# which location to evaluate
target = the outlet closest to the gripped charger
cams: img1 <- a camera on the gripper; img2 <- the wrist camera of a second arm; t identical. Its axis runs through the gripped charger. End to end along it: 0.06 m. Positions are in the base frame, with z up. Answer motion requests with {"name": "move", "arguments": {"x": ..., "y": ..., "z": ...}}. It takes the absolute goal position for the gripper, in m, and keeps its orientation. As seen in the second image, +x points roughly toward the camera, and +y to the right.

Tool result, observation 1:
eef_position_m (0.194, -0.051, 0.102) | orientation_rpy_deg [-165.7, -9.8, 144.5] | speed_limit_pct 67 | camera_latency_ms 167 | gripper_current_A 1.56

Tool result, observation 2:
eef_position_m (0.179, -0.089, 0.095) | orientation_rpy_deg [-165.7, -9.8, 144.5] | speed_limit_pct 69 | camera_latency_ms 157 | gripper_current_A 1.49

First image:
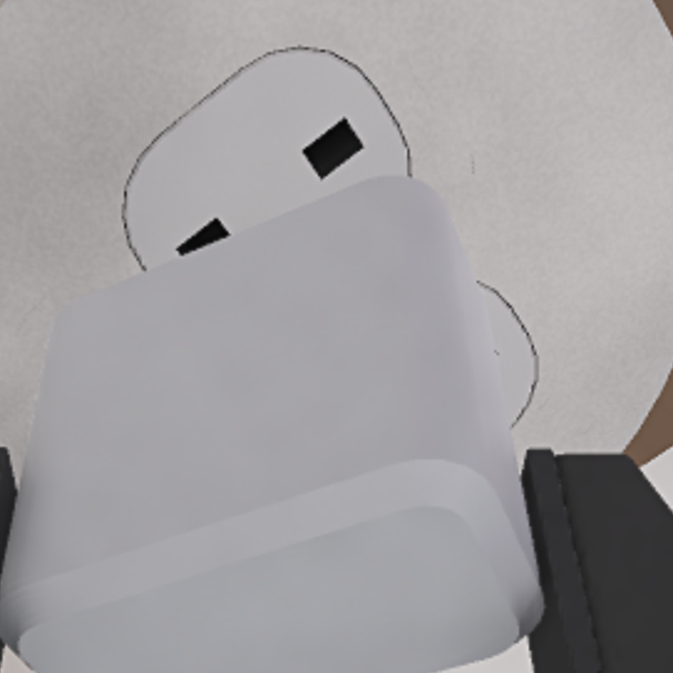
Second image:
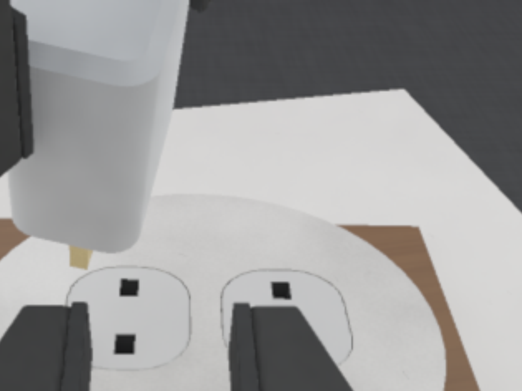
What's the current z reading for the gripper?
0.095 m
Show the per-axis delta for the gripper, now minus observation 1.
(-0.015, -0.038, -0.007)
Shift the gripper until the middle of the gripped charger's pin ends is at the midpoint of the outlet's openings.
{"name": "move", "arguments": {"x": 0.178, "y": -0.082, "z": 0.066}}
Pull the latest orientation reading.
[-165.7, -9.8, 144.5]
